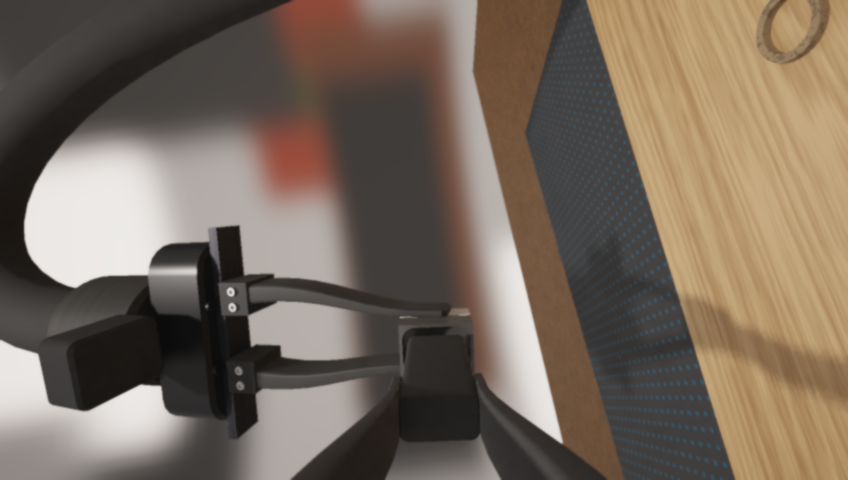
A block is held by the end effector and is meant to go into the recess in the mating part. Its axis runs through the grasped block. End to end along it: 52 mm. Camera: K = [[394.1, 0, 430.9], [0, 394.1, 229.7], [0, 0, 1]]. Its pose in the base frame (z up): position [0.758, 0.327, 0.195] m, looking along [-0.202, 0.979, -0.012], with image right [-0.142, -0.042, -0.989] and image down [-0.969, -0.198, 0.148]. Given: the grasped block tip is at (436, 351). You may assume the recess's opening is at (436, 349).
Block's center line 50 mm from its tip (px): (439, 415)
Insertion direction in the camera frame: [0.00, -0.08, 1.00]
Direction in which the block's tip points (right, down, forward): [0.00, -0.08, 1.00]
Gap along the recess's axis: 2.6 mm
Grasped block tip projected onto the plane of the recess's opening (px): (436, 349)
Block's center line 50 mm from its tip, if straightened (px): (439, 415)

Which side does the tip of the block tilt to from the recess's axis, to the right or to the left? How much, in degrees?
0°

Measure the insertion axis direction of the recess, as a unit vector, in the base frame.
[-0.12, 0.99, -0.02]

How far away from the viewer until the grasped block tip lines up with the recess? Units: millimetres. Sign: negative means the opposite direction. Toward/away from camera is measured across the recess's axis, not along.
0.0

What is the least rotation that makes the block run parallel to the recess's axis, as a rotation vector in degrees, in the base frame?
[0, 0, 0]
